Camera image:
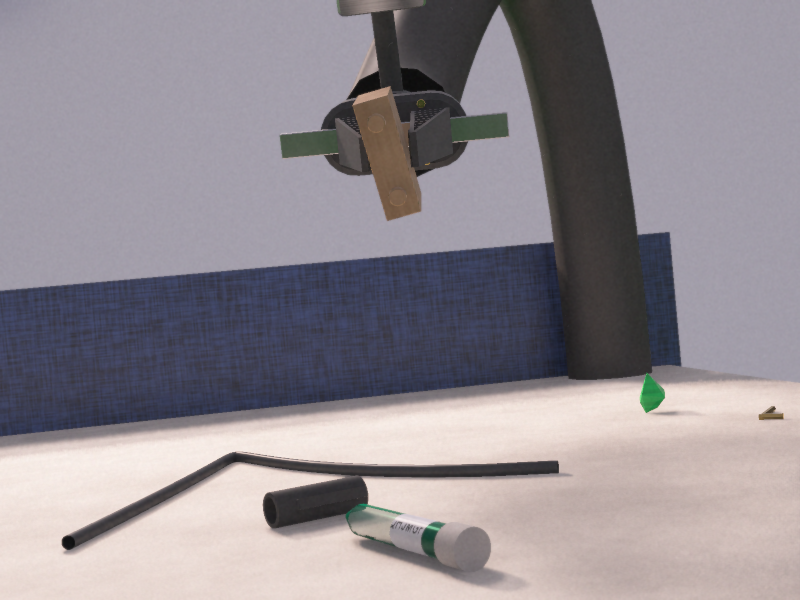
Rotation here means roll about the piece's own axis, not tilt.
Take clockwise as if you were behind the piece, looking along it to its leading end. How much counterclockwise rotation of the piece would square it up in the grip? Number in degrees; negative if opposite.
11
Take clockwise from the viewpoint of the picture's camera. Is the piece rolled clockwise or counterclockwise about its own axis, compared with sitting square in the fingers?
Counterclockwise
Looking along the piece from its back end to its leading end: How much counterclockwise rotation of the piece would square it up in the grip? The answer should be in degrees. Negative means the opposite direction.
11
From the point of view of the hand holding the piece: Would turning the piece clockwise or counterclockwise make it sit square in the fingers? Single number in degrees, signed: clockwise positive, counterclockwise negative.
-11
